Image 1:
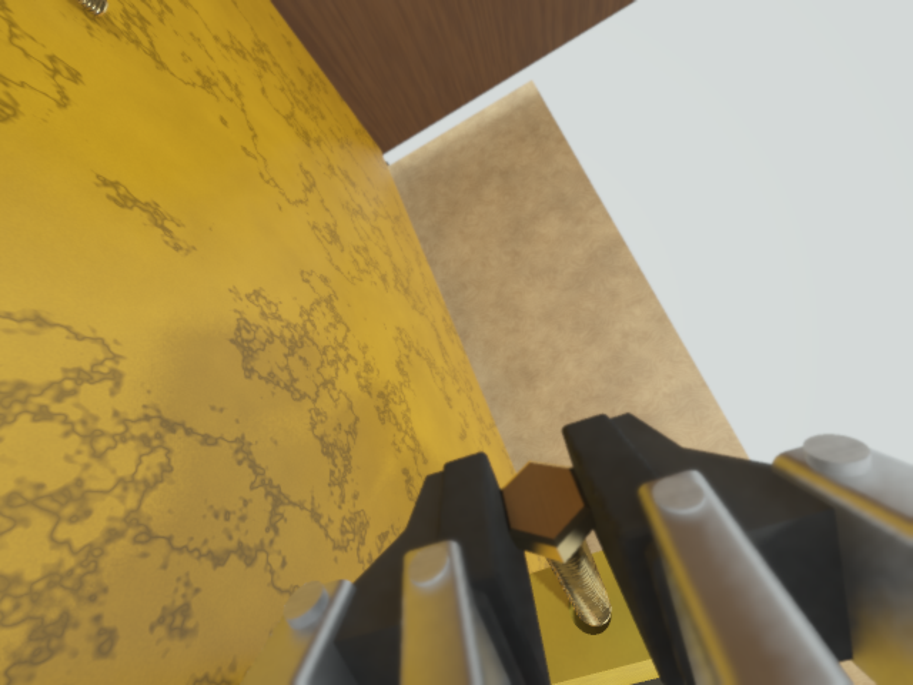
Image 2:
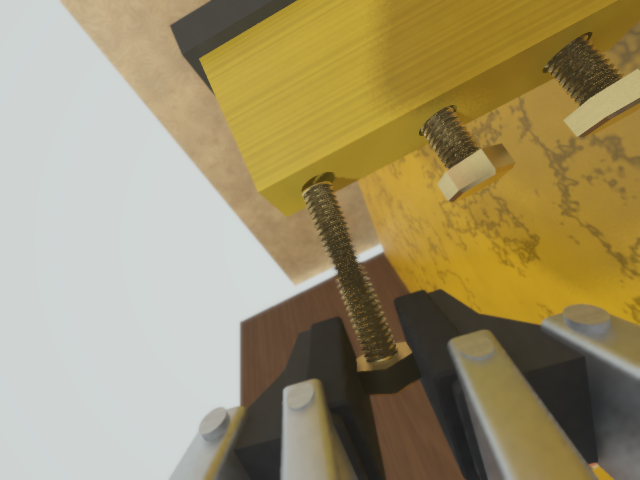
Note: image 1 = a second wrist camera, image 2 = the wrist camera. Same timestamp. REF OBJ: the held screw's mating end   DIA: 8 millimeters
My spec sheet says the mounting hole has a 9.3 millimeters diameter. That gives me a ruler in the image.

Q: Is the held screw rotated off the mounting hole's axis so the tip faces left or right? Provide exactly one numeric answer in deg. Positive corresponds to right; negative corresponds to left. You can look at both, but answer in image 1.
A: -4
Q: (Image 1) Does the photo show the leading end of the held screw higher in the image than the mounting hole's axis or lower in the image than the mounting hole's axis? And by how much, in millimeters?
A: Higher, 0.4 mm
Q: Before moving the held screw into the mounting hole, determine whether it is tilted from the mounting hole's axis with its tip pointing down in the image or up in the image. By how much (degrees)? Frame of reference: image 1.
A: Down, 7 degrees
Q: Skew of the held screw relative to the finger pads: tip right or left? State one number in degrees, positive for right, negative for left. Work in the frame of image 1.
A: 2
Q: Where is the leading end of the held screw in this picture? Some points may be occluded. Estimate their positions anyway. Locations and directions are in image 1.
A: (592, 605)
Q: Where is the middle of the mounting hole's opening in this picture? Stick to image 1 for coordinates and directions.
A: (589, 608)
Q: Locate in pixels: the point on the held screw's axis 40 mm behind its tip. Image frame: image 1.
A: (552, 520)
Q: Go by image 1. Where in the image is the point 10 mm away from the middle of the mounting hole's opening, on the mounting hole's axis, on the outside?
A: (579, 599)
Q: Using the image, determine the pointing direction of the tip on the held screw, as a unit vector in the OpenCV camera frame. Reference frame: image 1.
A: [0.37, 0.74, 0.56]
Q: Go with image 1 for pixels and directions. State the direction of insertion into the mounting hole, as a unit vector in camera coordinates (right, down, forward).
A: [0.44, 0.64, 0.63]
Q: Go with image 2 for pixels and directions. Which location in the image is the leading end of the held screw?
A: (316, 188)
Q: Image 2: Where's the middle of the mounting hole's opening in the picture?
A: (318, 183)
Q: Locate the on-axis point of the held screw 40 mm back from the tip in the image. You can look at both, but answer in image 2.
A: (379, 347)
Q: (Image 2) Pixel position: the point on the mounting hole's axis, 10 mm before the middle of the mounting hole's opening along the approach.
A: (336, 219)
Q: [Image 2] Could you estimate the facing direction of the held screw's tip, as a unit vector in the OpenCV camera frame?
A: [-0.36, -0.93, 0.12]
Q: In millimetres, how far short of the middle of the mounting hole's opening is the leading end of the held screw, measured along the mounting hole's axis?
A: 0.6 mm
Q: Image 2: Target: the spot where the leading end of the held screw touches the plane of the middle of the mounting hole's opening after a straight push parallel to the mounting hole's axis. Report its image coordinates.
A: (315, 186)
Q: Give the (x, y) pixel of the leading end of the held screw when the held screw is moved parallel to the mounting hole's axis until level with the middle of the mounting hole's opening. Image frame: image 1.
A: (593, 606)
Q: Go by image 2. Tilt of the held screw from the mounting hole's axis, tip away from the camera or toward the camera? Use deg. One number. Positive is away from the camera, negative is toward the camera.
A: -6
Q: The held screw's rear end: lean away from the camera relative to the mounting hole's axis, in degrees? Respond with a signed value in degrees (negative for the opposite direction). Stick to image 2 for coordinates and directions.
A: 6
